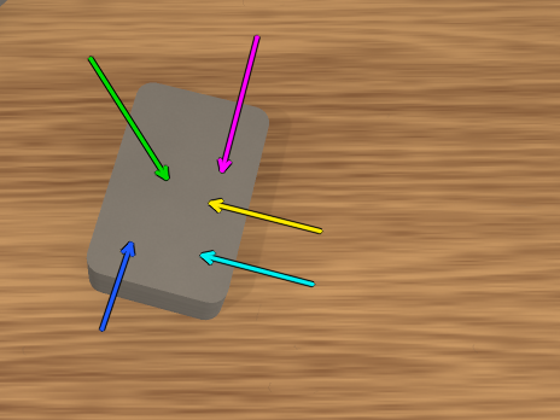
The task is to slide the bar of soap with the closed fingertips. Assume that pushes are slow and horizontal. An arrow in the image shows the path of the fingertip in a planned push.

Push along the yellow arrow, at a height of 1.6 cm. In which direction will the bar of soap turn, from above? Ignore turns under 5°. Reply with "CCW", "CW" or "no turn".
no turn
